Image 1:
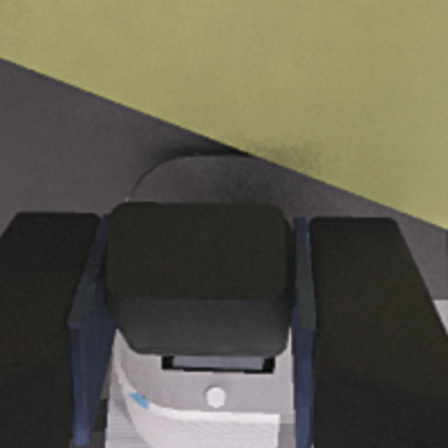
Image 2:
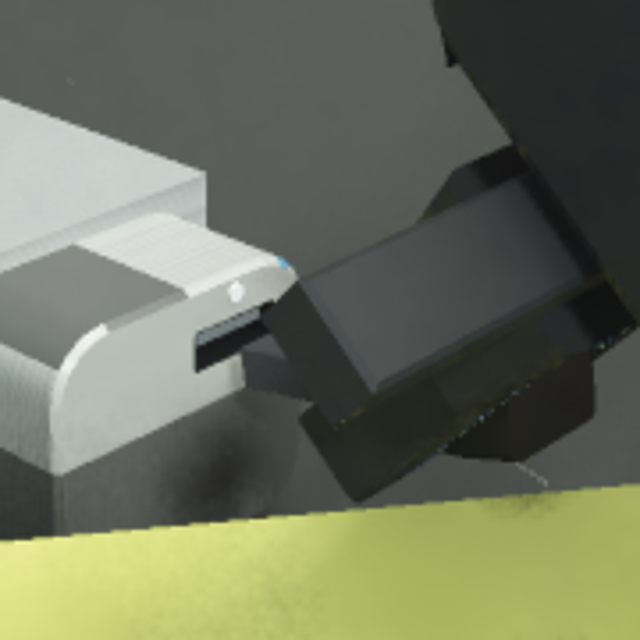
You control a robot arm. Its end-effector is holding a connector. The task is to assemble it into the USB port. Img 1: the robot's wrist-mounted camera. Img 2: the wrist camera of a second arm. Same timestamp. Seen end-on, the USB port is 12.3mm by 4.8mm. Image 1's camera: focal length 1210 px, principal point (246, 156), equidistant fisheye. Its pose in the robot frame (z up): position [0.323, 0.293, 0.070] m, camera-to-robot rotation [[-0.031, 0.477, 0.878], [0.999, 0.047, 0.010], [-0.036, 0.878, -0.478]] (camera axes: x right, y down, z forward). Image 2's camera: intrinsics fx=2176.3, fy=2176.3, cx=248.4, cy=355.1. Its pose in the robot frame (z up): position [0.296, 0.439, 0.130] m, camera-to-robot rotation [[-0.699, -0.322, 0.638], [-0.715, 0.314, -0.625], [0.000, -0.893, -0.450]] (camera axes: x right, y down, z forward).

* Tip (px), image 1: (212, 335)
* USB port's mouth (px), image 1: (218, 351)
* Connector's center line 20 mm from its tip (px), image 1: (204, 295)
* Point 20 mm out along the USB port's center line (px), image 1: (213, 280)
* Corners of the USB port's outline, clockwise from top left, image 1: (163, 328), (275, 332), (274, 374), (160, 370)
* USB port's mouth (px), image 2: (234, 335)
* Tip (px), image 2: (280, 348)
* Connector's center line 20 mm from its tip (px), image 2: (424, 378)
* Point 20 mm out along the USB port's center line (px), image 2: (375, 395)
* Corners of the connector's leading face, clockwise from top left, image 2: (237, 347), (315, 309), (320, 348), (243, 387)
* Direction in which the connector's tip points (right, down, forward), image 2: [-0.71, -0.15, 0.69]
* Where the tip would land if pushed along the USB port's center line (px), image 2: (237, 330)
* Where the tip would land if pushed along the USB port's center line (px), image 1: (214, 355)

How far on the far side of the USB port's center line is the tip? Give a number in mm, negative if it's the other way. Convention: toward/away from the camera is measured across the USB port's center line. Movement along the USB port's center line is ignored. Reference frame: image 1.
0

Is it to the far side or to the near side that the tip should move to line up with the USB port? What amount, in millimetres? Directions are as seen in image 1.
0 mm

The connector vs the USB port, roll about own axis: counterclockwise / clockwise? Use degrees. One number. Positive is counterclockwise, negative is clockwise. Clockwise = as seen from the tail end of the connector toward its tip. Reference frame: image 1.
1

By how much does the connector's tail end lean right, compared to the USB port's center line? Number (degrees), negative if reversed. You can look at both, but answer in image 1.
-1

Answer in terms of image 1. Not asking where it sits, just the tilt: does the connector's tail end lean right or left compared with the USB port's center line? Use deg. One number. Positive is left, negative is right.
1

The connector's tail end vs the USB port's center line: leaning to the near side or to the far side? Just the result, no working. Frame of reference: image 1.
Near side

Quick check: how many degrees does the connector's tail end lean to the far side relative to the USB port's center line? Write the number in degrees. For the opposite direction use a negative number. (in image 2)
-6

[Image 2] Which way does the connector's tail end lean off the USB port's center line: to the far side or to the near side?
Near side

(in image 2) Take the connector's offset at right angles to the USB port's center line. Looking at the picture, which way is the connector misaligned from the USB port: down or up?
Up

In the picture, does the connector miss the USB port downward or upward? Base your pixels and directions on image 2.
It misses upward in the picture.
